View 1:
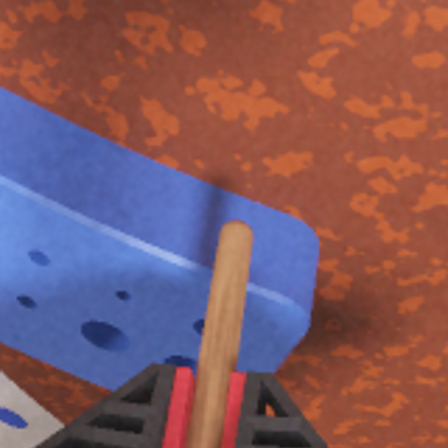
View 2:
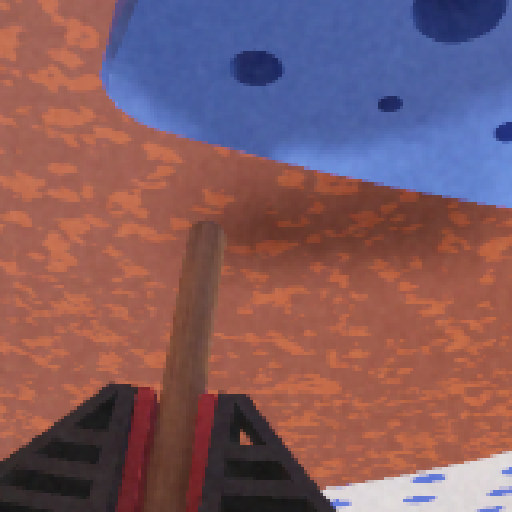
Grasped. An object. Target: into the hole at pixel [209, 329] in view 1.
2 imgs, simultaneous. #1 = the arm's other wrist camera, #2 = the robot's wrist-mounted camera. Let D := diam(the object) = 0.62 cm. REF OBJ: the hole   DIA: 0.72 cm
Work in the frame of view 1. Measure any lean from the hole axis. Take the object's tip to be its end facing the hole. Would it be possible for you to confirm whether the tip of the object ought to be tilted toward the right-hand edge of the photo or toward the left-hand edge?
It ought to be tilted toward the right-hand edge.

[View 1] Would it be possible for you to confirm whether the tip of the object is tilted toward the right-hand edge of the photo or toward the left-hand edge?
It is tilted toward the left-hand edge.

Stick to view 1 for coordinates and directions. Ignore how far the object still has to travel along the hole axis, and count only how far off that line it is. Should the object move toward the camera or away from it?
away

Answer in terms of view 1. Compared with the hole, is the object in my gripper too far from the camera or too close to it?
It's too close to the camera.

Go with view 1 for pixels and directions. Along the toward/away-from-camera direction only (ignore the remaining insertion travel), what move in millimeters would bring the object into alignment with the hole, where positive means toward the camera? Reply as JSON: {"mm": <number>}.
{"mm": -39}

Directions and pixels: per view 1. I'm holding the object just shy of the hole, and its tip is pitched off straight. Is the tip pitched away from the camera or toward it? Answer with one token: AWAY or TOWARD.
TOWARD

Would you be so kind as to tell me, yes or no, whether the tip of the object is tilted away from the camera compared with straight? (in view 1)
No

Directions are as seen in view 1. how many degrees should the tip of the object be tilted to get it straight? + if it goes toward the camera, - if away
-5°
